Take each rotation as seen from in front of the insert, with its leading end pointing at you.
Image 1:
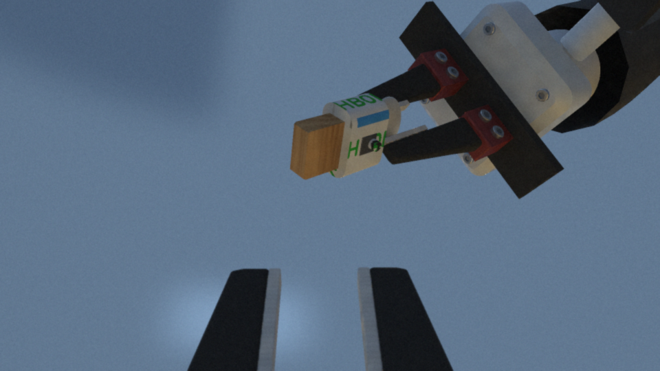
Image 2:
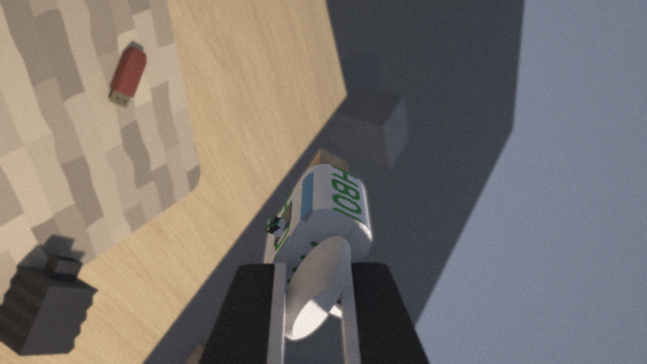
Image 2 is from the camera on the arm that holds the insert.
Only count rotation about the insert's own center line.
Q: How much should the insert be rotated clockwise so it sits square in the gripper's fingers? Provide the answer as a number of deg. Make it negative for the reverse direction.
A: 29
